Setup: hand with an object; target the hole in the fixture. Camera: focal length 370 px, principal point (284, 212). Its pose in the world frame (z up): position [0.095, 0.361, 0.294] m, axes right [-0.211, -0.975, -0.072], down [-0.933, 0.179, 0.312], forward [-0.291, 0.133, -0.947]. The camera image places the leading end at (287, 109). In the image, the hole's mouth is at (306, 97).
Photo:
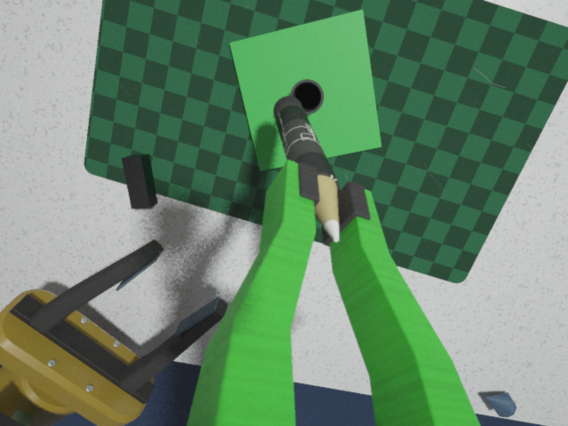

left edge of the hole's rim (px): (292, 97)
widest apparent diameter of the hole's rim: 30 px
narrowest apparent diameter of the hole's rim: 29 px
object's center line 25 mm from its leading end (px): (293, 126)
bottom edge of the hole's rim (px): (306, 112)
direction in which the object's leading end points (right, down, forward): [-0.12, -0.58, 0.81]
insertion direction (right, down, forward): [0.07, -0.31, 0.95]
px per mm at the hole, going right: 1.6
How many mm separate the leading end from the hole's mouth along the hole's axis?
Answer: Can't tell exactly when looking along the axis: probably 6 to 31 mm. A look from the side would help.
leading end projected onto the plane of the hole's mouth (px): (288, 108)
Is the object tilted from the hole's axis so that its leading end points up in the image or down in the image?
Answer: up
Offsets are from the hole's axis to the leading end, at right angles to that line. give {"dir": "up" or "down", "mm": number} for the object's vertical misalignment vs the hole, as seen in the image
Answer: {"dir": "down", "mm": 7}
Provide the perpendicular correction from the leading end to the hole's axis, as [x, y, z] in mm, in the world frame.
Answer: [4.5, -12.5, 0.0]
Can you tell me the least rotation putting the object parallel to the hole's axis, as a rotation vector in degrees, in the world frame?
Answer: [-7, 19, 0]
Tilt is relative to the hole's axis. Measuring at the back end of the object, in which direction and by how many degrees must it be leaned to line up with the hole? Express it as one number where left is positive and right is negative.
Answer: +11.1°
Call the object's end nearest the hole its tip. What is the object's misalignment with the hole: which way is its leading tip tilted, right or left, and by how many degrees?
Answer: Left, 11.1 degrees
